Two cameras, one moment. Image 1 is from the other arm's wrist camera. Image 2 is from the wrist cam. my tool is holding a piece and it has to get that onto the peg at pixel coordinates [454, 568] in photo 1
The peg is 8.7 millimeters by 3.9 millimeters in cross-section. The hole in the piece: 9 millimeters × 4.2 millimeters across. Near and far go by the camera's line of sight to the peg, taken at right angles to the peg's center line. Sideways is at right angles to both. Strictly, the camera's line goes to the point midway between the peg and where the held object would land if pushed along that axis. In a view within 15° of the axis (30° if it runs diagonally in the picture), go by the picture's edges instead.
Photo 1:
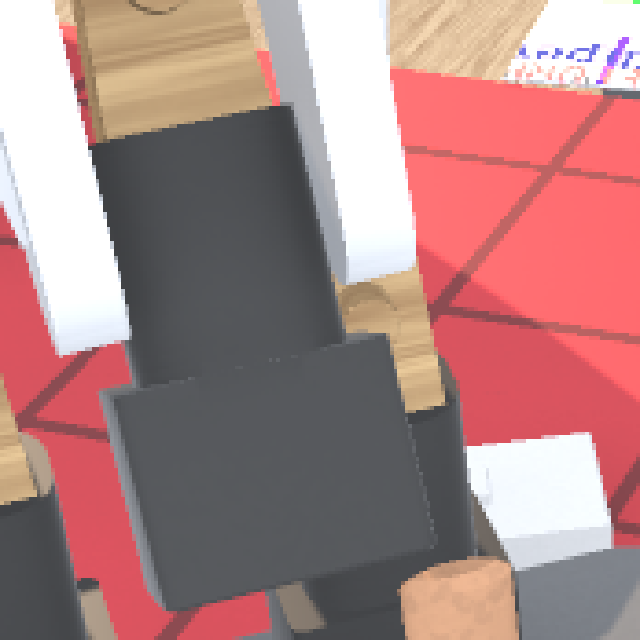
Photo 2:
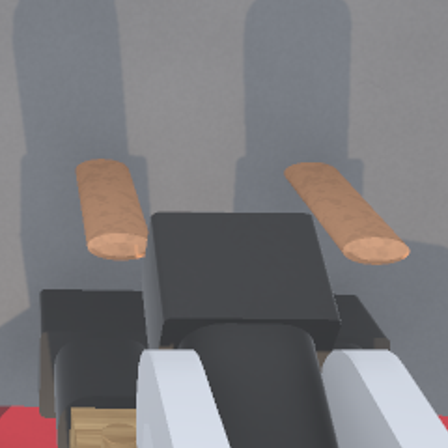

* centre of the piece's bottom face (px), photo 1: (290, 571)
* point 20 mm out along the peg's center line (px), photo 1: (427, 345)
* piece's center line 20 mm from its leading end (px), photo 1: (226, 304)
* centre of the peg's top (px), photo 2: (120, 249)
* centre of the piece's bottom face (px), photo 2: (223, 249)
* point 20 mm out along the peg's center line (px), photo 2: (136, 317)
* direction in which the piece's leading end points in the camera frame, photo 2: [0.02, -0.68, 0.73]
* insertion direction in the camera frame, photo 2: [0.04, -0.24, 0.97]
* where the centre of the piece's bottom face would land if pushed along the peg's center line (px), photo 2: (216, 234)
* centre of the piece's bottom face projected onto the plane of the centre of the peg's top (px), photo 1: (299, 625)
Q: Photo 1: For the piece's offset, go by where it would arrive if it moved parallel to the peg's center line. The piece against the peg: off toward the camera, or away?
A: toward the camera
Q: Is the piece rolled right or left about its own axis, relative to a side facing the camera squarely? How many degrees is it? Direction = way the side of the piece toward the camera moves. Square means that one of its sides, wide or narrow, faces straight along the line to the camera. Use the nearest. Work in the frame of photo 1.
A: 6 degrees right
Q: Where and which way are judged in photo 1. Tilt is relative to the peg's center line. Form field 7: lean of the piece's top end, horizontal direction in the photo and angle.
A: Left, 5°
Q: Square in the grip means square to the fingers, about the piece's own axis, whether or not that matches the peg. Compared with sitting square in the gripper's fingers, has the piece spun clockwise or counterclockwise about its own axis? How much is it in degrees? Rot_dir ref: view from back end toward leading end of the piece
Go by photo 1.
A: 1 degree counterclockwise
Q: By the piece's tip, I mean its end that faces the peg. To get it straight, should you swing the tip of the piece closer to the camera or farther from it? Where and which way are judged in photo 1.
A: farther
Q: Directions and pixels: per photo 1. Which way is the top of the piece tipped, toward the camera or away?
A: away
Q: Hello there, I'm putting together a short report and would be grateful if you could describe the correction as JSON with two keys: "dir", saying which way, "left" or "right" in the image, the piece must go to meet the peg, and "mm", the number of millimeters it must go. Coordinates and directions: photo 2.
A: {"dir": "left", "mm": 12.5}
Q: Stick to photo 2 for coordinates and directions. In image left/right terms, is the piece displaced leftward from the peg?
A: No
